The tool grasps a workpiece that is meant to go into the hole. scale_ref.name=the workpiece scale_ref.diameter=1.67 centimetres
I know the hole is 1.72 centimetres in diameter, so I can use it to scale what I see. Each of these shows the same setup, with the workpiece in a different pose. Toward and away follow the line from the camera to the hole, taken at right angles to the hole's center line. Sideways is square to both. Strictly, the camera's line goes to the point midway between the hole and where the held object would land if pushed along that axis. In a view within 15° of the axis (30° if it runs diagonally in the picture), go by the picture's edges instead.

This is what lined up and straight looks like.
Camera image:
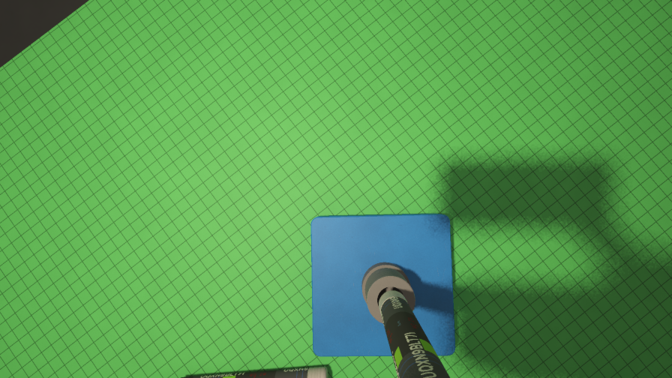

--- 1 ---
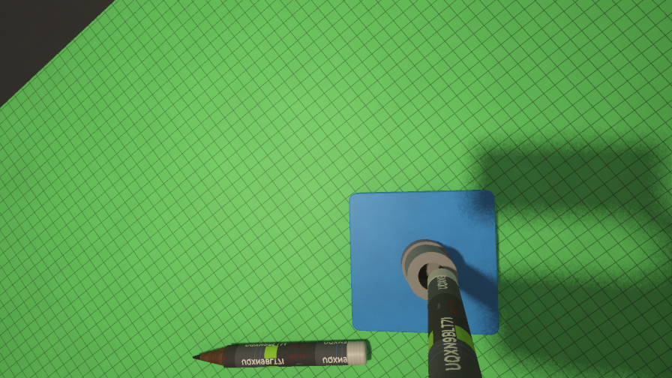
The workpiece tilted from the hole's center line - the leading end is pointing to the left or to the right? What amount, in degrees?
8.3 degrees right
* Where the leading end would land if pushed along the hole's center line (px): (440, 278)

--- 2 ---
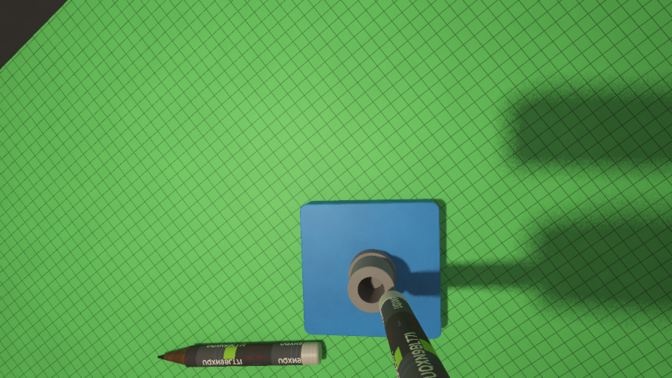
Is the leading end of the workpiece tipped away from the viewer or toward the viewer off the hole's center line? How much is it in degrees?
6.6 degrees away
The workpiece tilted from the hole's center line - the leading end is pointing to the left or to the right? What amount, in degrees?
5.2 degrees left
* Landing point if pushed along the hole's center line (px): (391, 297)

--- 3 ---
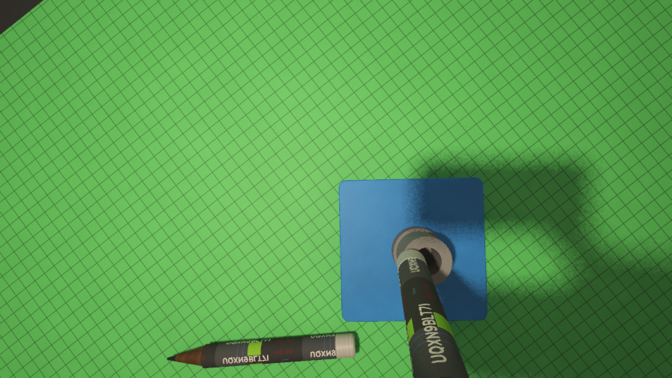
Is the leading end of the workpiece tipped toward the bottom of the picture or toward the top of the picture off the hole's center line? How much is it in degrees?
9.2 degrees up
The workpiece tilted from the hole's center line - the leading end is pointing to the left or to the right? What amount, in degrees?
4.8 degrees right
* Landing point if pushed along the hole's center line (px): (410, 261)

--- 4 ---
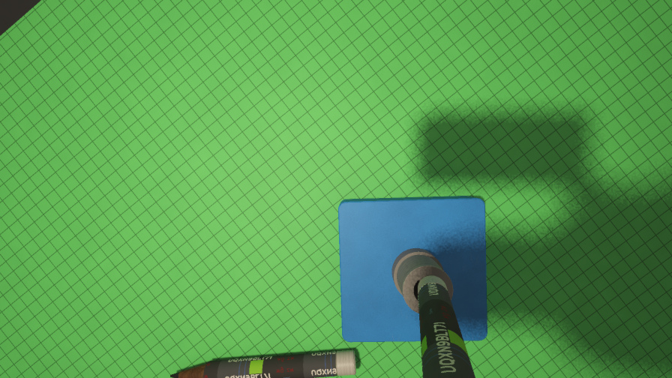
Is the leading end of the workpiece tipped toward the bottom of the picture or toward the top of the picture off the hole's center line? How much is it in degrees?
0.8 degrees down
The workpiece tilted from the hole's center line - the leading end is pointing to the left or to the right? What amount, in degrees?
10.3 degrees right
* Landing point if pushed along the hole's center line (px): (431, 288)

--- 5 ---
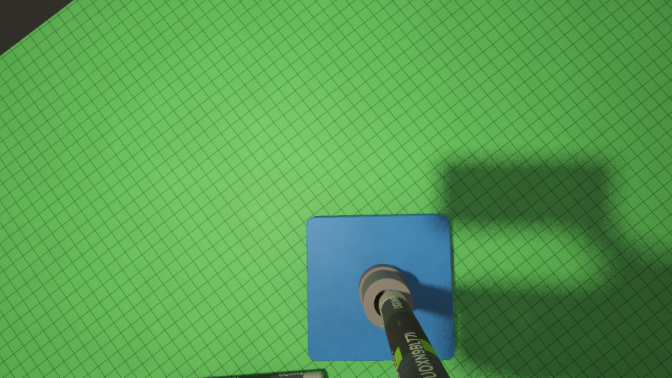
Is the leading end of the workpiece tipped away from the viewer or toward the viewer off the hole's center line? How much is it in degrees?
0.0 degrees
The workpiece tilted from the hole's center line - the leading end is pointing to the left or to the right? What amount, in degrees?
0.0 degrees
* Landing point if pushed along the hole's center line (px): (392, 304)

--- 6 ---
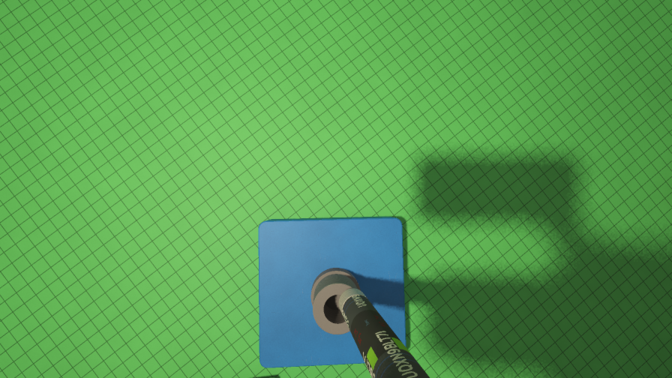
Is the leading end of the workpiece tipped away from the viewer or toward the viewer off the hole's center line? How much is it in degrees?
1.7 degrees toward
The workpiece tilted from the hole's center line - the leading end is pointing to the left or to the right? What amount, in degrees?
5.9 degrees left
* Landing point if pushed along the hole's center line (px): (352, 301)

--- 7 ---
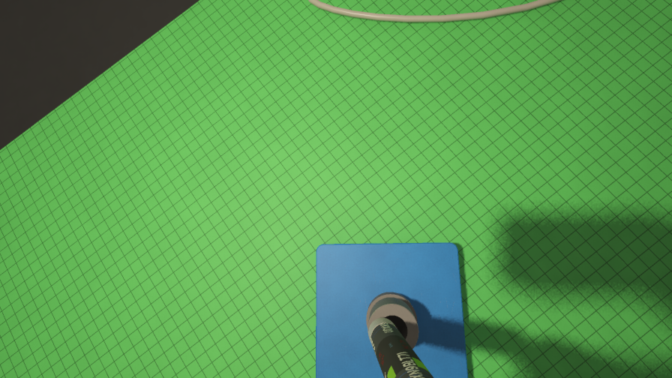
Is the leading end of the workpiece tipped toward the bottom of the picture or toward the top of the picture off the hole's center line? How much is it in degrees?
0.1 degrees up
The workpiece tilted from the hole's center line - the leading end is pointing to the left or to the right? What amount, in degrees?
7.9 degrees left
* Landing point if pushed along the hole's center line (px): (382, 331)
